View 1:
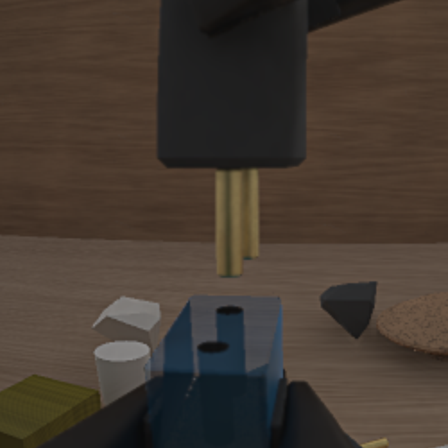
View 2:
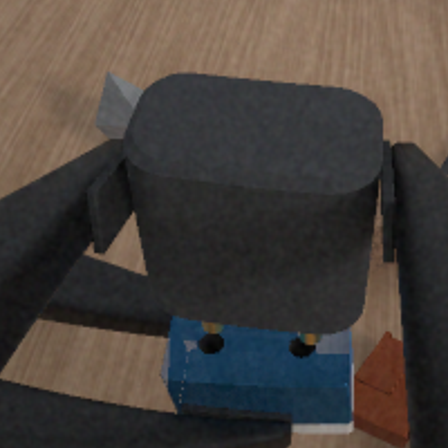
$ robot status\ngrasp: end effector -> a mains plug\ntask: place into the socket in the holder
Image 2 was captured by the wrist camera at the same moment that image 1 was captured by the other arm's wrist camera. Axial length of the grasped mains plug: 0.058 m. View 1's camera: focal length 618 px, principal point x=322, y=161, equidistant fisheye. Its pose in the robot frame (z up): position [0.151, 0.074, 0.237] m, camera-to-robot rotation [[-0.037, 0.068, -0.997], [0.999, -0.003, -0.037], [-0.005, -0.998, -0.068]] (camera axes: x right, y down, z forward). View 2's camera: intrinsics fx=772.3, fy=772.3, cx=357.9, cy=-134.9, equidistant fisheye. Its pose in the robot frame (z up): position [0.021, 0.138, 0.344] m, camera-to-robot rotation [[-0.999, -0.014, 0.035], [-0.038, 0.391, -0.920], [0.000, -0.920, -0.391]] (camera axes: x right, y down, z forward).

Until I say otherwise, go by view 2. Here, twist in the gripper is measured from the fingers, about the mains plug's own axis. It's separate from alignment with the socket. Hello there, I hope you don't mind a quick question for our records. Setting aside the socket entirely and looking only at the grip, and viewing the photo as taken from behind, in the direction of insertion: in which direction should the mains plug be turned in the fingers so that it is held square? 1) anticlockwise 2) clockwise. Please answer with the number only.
1
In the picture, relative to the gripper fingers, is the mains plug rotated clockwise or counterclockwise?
It's rotated clockwise.
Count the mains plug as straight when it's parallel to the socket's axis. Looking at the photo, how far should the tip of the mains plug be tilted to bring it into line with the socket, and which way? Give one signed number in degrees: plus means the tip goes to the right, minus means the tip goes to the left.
5°
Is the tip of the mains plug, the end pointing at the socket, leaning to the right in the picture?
No
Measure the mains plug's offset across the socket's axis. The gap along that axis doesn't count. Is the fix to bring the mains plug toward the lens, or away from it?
Away from the lens, 3.8 mm.
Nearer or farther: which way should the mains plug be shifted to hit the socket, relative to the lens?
Farther
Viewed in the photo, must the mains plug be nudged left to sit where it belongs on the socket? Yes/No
Yes
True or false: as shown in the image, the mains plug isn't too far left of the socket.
True
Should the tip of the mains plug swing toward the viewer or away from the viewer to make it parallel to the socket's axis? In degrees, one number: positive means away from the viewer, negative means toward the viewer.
-1
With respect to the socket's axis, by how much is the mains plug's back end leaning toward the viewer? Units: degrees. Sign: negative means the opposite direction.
+1
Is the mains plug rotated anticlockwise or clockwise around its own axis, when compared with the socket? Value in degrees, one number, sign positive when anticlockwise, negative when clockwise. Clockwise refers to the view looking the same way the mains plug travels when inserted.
-2
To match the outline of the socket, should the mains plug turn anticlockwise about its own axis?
Yes
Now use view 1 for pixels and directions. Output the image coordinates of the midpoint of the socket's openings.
x=222, y=327
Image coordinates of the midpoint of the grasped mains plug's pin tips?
x=239, y=266
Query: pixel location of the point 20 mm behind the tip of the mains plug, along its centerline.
x=238, y=155
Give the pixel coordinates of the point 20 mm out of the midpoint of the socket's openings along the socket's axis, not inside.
x=218, y=219
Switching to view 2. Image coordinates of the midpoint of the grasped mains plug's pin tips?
x=261, y=332
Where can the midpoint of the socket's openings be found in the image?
x=256, y=345
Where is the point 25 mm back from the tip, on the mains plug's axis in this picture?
x=258, y=258
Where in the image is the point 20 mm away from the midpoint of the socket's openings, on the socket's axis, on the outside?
x=243, y=293
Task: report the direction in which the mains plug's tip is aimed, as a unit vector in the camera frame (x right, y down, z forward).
[-0.06, 0.92, 0.40]
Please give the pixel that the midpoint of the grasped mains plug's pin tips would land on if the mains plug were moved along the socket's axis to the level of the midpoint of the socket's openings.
x=267, y=358
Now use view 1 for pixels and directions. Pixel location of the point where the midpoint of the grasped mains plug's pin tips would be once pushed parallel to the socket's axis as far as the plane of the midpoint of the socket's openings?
x=241, y=322
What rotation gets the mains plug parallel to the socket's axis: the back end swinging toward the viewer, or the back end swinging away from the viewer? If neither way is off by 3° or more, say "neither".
Toward
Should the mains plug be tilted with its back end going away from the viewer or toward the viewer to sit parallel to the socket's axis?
Toward
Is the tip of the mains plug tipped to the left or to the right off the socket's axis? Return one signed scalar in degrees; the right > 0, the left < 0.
-1
